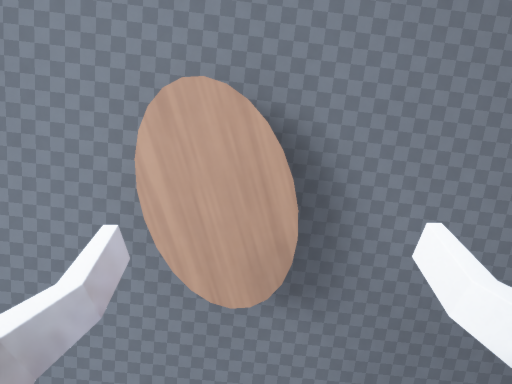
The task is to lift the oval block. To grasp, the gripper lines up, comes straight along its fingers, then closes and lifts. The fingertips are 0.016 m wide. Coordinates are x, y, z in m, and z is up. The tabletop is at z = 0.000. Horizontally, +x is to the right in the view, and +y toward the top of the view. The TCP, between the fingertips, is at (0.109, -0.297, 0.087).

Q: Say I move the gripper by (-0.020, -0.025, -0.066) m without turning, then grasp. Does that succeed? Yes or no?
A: Yes
